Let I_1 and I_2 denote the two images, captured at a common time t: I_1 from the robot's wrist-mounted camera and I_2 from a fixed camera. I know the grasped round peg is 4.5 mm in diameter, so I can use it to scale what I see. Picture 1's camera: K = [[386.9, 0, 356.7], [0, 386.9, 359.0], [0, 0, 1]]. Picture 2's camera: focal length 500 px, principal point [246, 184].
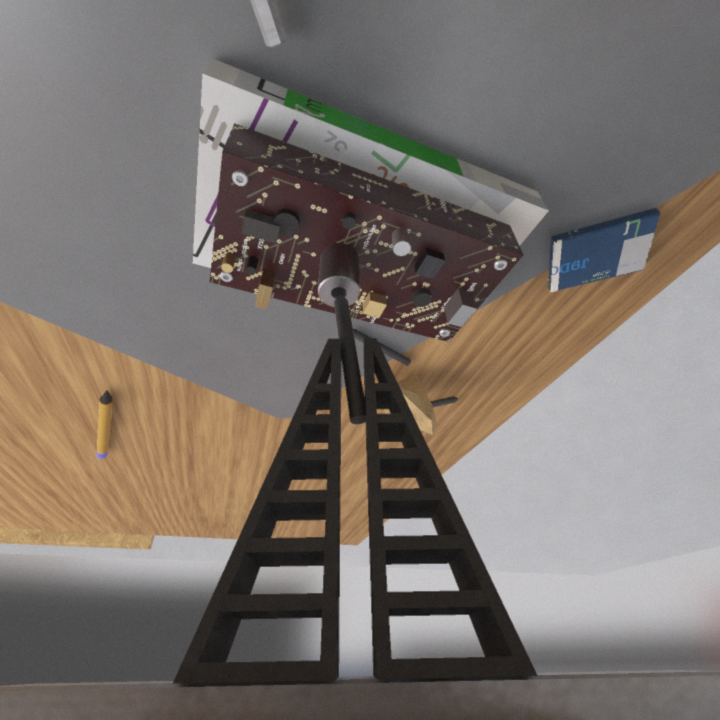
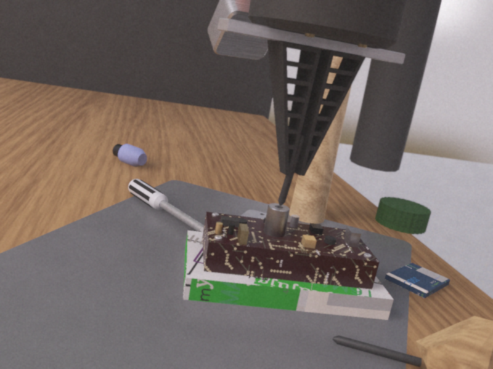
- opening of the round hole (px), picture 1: [338, 293]
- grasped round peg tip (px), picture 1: [340, 296]
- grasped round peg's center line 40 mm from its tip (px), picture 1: [357, 407]
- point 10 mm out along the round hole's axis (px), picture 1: [338, 316]
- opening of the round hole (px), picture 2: [279, 206]
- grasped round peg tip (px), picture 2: [280, 205]
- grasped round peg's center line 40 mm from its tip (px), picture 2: [300, 140]
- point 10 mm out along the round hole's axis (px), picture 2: [282, 190]
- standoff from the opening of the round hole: 1.1 mm
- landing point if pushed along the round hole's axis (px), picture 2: [279, 207]
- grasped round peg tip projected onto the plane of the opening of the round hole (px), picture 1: [340, 294]
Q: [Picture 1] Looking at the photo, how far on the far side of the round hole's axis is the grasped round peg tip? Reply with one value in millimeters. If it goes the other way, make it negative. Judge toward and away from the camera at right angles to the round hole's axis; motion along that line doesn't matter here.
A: 0.4
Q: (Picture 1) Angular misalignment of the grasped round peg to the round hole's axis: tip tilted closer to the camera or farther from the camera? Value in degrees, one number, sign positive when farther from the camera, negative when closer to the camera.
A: 0
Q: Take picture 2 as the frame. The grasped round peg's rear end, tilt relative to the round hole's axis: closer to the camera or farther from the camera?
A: farther
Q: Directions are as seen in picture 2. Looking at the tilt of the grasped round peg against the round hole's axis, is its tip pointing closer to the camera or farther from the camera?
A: closer
